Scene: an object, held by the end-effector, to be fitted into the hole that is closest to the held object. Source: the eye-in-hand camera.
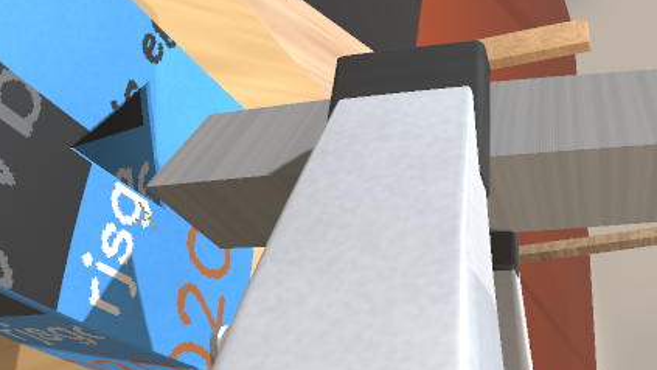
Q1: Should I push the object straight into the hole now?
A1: Not yet. Tilt the object's tail end 6 degrees toward the top of the picture and 7 degrees toward the viewer, pivoting on its leading end. Shift the object 7.0 mm toward the top of the picture and 4.2 mm away from the viewer. Then slide it straight in.

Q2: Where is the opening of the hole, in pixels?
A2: (129, 146)

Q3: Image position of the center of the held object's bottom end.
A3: (191, 183)

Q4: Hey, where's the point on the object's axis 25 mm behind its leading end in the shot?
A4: (367, 167)

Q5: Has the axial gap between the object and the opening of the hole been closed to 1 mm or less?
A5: no

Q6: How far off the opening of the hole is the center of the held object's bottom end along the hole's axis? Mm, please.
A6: 14.3 mm

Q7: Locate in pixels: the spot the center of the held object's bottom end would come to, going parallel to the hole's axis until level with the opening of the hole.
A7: (120, 199)
